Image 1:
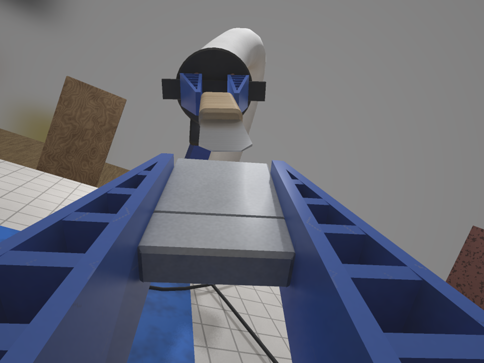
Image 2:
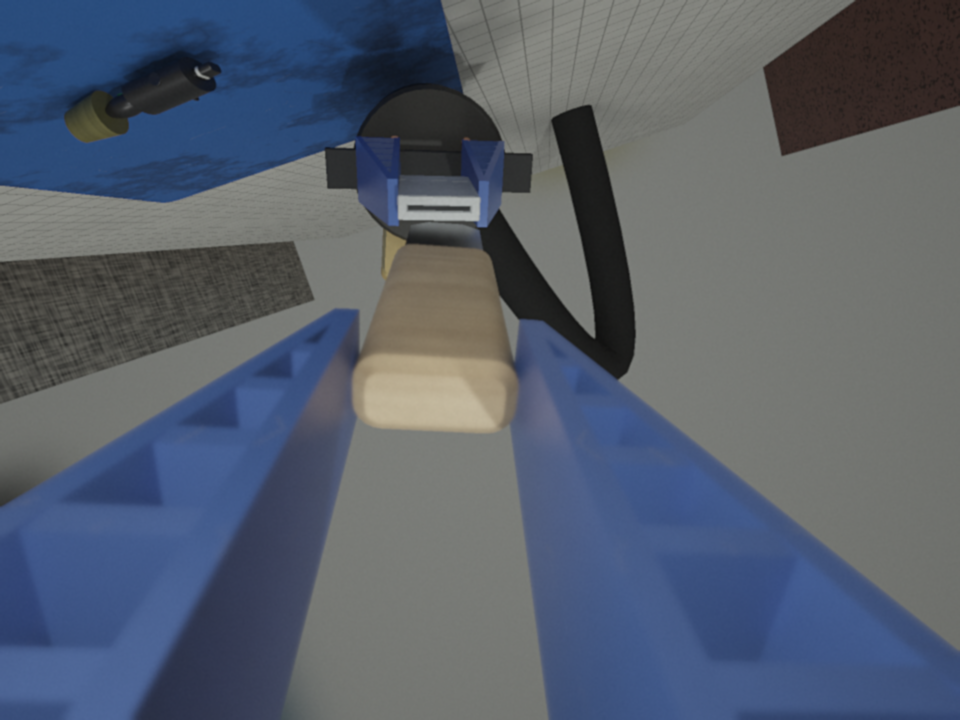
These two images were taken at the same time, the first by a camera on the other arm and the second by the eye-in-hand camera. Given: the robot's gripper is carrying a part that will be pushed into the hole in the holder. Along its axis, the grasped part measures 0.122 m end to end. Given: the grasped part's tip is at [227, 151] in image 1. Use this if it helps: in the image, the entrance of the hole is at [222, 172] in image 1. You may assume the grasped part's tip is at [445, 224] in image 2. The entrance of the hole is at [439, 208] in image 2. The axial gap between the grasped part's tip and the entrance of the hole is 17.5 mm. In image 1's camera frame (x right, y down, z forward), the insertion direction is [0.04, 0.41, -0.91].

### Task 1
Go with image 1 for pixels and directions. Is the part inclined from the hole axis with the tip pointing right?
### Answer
yes
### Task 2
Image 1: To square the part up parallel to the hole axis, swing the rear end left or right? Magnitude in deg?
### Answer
right, 4 degrees
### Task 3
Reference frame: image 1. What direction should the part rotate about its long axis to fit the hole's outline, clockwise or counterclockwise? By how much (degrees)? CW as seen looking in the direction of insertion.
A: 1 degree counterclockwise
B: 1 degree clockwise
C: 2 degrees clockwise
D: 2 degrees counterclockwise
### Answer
D
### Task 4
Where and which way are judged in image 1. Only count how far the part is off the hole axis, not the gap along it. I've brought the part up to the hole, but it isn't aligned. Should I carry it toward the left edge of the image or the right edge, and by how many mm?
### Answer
The left edge, 1.3 mm
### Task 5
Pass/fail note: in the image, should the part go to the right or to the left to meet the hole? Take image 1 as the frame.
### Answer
To the left
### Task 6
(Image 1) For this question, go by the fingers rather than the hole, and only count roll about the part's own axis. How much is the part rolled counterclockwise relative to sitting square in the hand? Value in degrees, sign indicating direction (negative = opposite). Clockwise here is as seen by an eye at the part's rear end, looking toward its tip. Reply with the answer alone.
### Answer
0
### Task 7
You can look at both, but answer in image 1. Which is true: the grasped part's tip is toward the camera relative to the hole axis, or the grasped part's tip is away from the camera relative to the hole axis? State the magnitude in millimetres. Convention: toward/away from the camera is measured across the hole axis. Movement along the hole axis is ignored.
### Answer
toward, 1.5 mm
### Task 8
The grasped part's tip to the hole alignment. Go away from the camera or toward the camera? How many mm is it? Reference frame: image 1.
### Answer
away, 1.5 mm
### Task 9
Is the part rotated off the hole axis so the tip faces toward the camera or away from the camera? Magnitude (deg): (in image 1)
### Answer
toward, 1 degree
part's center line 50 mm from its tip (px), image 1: [221, 121]
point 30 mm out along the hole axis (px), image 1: [224, 144]
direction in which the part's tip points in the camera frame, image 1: [0.11, 0.40, -0.91]
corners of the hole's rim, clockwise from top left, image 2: [407, 205], [470, 206], [470, 211], [407, 210]
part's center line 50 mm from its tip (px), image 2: [443, 265]
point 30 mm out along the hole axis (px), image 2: [443, 228]
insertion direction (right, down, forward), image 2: [-0.11, -0.42, 0.90]
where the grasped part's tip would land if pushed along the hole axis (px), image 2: [442, 212]
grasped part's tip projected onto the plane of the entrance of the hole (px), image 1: [226, 168]
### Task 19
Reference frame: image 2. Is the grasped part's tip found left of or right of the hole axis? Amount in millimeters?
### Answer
right, 1.2 mm
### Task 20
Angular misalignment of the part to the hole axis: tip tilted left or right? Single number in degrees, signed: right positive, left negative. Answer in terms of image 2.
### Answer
4
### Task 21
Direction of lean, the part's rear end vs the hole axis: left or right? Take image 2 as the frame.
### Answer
left
